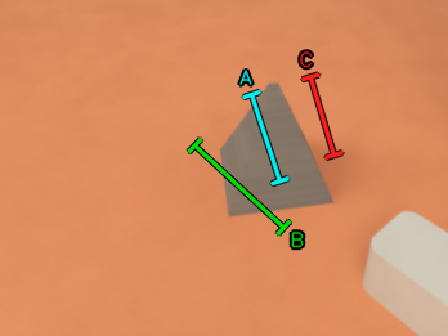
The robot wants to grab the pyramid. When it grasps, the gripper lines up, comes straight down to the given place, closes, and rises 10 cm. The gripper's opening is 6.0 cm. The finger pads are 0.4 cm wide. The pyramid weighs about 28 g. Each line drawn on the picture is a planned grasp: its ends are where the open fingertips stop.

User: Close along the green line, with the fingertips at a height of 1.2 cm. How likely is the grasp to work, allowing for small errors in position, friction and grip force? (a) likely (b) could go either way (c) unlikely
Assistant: c
